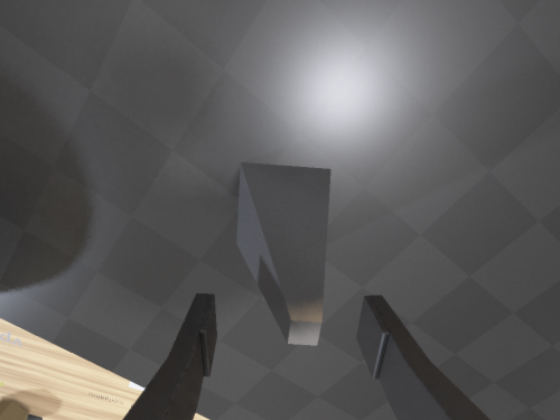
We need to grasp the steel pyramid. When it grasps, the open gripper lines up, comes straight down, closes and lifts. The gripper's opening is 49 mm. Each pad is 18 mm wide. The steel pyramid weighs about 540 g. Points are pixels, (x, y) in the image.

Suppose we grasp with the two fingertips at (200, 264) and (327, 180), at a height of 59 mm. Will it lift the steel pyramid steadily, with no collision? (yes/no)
no
